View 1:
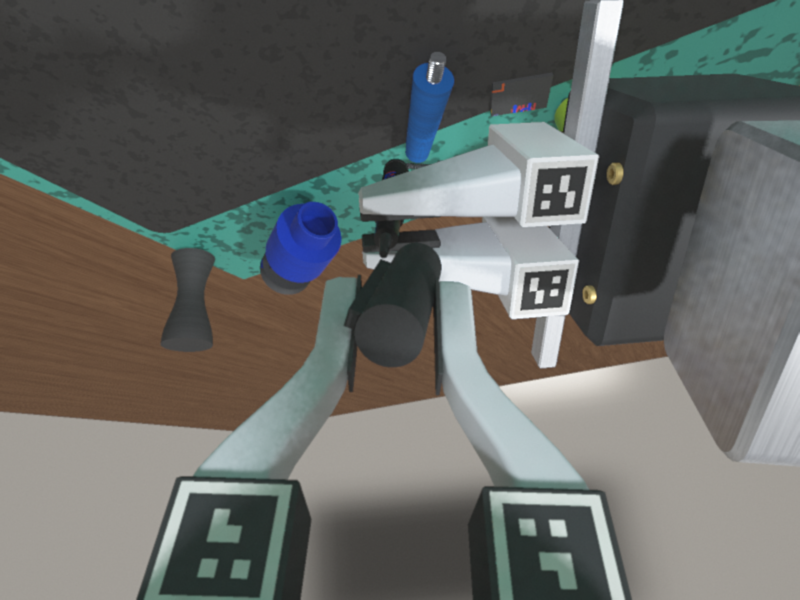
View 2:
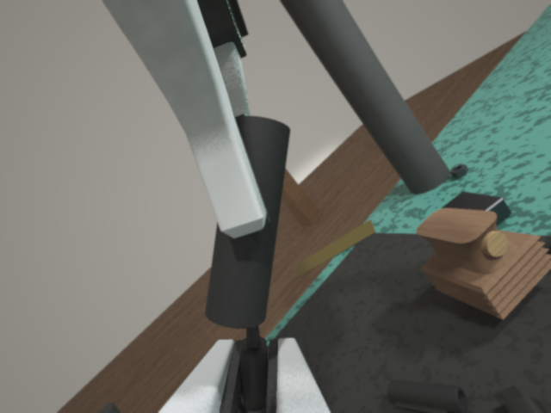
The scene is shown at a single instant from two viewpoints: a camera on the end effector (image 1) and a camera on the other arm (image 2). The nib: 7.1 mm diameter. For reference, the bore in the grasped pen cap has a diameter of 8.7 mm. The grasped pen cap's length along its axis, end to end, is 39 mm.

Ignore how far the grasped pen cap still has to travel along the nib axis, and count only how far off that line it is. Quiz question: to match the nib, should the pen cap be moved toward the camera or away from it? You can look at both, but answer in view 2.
Away from it
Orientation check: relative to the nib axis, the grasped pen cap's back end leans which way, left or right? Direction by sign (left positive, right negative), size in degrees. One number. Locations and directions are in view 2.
-10
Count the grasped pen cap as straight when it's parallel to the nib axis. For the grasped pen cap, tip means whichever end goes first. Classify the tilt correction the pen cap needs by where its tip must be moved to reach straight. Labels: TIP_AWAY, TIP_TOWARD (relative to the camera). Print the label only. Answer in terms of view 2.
TIP_AWAY
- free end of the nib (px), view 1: [383, 254]
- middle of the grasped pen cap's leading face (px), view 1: [417, 266]
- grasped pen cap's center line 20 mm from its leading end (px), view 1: [405, 296]
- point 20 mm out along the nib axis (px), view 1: [377, 296]
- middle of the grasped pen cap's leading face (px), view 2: [235, 315]
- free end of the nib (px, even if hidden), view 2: [251, 305]
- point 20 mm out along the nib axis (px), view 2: [247, 221]
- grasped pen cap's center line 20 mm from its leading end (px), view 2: [248, 218]
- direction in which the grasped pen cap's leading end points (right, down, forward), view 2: [-0.13, 0.99, -0.02]
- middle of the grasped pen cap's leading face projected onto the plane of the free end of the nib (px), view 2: [236, 324]
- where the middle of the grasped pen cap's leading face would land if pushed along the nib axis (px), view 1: [417, 262]
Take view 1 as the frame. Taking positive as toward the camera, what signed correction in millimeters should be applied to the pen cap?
+1.5 mm
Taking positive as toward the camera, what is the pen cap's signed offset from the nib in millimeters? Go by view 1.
-1.5 mm
